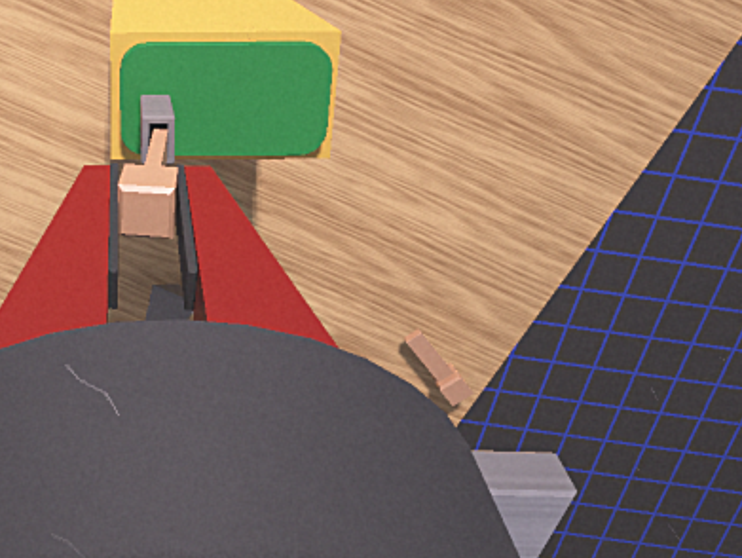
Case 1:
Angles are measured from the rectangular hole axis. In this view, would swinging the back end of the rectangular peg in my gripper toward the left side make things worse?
Yes
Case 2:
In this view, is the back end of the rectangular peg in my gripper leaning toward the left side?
Yes
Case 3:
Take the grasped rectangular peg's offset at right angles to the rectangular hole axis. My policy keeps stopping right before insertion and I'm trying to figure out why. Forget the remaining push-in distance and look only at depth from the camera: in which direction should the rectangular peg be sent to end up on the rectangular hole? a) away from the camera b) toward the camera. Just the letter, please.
b
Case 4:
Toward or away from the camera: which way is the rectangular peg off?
Away from the camera
